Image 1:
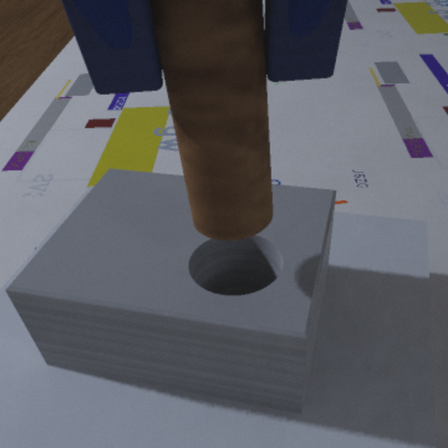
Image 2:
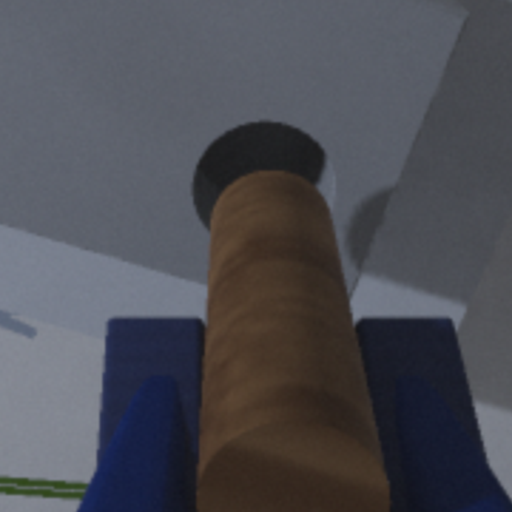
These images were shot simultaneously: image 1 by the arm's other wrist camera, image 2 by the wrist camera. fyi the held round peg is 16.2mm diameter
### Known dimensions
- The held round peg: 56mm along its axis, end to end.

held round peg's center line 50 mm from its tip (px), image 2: (289, 460)
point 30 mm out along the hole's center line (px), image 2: (281, 286)
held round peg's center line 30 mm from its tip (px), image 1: (213, 57)
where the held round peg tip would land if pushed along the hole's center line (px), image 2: (264, 190)
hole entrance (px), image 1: (235, 262)
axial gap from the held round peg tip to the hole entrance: 13 mm
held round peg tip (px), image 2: (271, 226)
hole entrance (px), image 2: (263, 189)
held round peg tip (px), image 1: (232, 215)
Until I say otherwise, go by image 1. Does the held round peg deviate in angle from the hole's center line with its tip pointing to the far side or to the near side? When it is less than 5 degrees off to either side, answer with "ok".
ok
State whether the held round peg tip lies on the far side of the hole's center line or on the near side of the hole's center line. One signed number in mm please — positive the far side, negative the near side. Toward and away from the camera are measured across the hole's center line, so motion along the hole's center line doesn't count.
0
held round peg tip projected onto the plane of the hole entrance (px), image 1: (236, 262)
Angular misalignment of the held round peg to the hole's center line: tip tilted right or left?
right
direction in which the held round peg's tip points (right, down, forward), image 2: [0.04, -0.30, 0.95]
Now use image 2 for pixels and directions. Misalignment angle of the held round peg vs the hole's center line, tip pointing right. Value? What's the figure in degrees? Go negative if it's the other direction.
2.4
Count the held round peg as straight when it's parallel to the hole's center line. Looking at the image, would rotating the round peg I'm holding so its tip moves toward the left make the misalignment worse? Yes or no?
No
